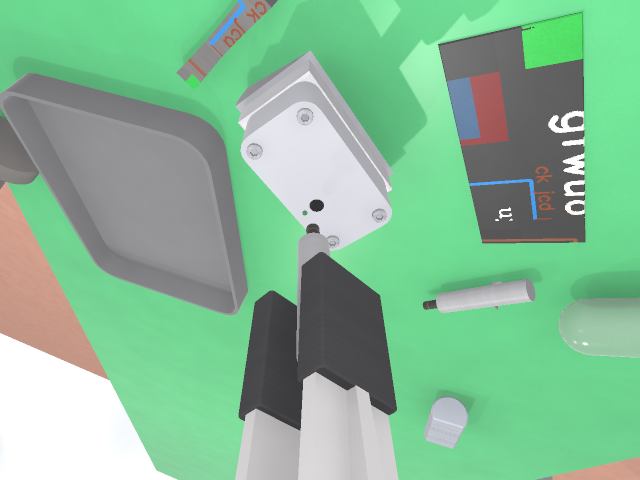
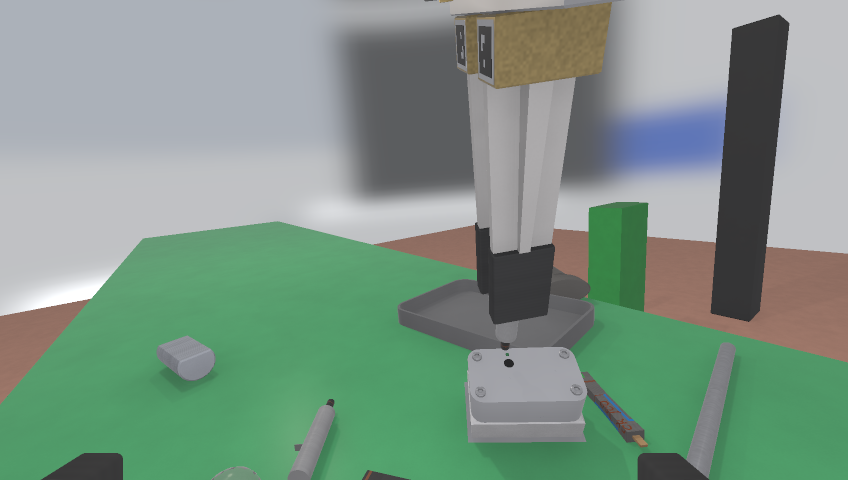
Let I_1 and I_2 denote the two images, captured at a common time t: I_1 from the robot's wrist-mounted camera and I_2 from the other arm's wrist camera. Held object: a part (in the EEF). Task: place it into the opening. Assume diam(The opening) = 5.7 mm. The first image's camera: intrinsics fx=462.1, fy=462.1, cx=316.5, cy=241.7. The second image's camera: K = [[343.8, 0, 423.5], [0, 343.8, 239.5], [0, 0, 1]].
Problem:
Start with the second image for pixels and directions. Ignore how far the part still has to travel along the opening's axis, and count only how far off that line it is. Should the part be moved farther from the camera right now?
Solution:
No
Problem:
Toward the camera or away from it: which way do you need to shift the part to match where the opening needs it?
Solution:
Toward
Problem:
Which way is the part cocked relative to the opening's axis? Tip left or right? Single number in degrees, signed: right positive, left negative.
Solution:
-1
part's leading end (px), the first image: (312, 228)
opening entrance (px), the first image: (316, 205)
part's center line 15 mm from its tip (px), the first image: (313, 252)
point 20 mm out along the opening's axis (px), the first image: (317, 236)
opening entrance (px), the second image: (508, 363)
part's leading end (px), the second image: (504, 346)
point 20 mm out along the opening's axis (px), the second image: (510, 340)
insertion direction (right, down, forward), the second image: [0.10, 0.82, 0.57]
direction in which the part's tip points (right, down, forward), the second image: [0.09, 0.80, 0.60]
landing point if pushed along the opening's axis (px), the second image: (504, 358)
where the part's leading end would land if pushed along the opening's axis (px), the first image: (312, 213)
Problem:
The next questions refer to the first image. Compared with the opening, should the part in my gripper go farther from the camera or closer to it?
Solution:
It should go closer to the camera.
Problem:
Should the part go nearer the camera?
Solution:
Yes
